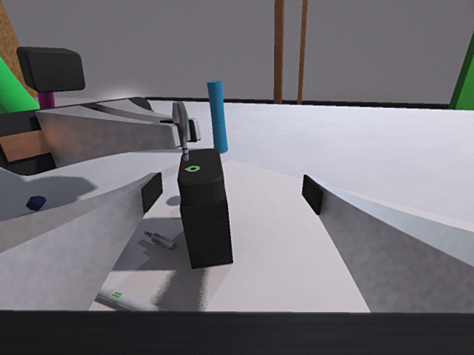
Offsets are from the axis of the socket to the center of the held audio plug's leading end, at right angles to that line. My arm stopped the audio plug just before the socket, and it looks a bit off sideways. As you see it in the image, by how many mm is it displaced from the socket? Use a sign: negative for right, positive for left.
+3 mm
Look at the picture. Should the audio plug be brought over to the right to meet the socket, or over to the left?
right
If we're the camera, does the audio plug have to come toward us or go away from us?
away from us
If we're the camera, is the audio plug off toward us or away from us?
toward us
